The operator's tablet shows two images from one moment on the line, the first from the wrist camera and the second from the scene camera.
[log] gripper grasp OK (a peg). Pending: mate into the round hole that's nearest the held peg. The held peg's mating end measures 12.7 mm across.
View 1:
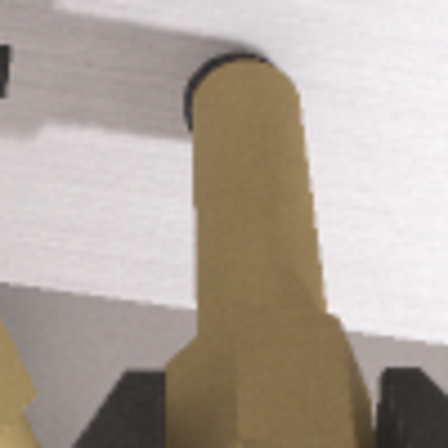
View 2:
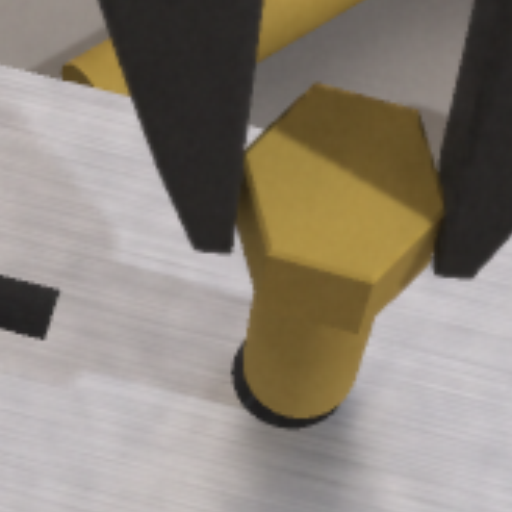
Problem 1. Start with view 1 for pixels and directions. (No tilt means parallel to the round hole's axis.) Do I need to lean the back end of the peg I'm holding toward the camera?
Yes.

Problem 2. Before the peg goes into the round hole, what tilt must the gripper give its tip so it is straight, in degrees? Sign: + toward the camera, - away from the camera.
-13°

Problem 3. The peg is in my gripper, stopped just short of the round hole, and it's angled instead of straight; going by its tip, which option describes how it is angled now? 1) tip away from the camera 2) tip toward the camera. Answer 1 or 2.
2

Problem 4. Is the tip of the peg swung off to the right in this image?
Yes.

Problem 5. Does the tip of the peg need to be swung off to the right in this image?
No.

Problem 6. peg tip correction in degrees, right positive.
-2

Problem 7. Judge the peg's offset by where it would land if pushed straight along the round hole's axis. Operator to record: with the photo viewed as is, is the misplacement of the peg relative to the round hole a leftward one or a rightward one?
Rightward

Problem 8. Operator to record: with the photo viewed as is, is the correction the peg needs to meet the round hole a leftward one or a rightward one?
Leftward

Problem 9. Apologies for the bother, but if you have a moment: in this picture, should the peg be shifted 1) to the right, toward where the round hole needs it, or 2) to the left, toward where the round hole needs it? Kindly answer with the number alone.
2
